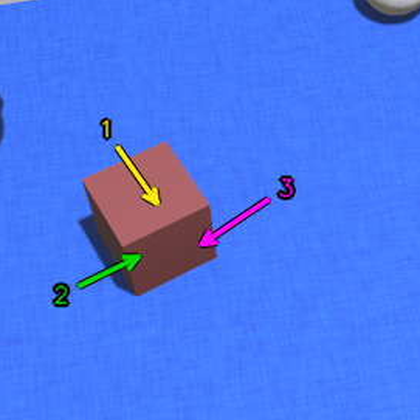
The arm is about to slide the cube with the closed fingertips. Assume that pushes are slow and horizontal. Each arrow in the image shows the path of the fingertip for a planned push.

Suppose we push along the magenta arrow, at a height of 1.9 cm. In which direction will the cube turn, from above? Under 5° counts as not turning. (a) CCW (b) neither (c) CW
c
